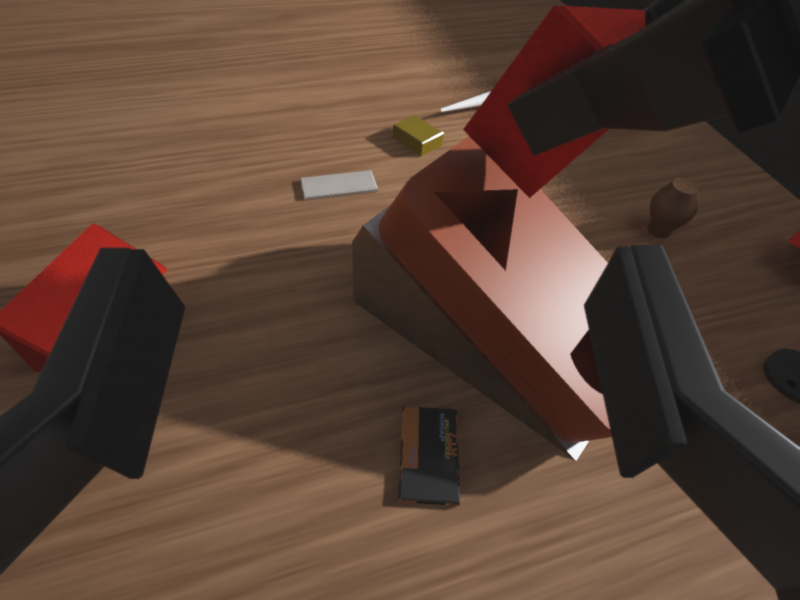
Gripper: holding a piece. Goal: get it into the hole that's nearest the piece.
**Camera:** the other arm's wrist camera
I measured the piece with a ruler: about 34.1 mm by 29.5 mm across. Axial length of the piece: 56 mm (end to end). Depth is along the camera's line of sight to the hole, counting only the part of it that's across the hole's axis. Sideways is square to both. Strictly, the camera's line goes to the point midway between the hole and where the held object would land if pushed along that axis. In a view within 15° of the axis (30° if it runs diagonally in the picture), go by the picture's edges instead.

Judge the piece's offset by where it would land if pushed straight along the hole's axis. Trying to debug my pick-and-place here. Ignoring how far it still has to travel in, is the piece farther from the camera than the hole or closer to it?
Farther

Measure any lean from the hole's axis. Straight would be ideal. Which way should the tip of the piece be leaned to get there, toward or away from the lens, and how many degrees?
Toward the lens, 4°

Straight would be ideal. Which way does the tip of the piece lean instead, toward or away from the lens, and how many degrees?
Away from the lens, 4°

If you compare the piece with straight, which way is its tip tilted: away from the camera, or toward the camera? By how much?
Away from the camera, 4 degrees

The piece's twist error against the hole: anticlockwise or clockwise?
The twist error is anticlockwise.

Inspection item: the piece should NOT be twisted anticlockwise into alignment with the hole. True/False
True

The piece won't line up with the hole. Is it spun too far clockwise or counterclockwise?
It's spun 3° too far counterclockwise.
